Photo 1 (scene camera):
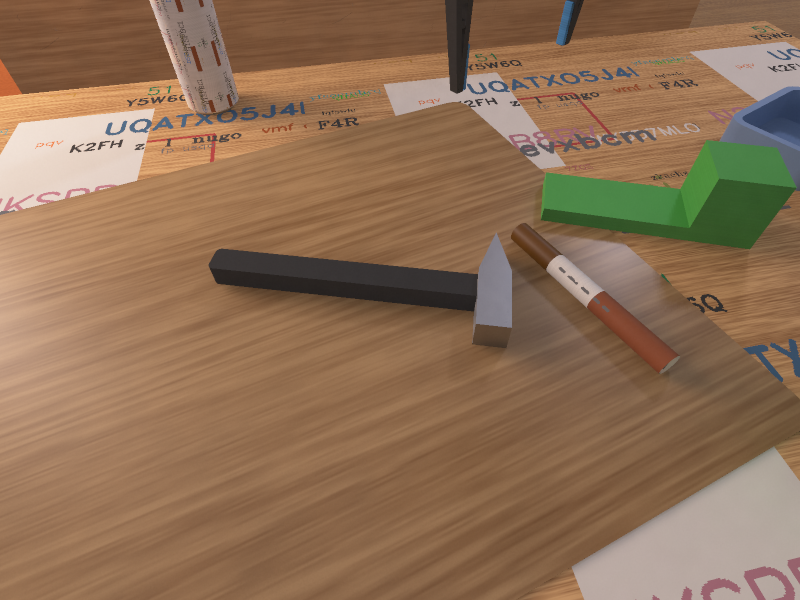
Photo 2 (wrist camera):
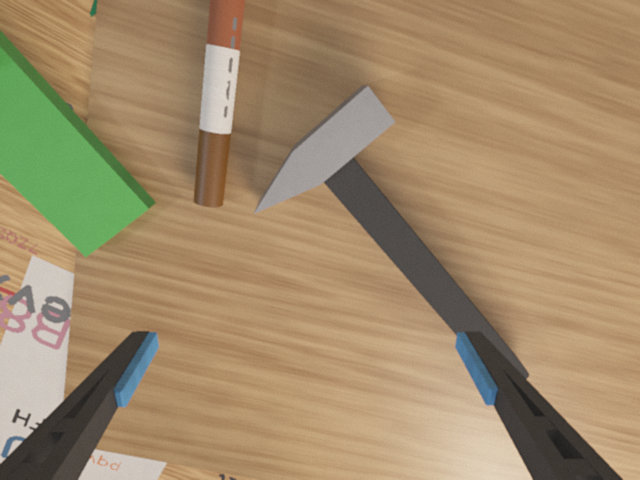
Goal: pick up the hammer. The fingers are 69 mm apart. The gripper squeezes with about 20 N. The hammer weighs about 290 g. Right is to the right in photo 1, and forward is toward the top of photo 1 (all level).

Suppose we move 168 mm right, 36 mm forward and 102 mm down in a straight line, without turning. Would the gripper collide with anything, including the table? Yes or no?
Yes
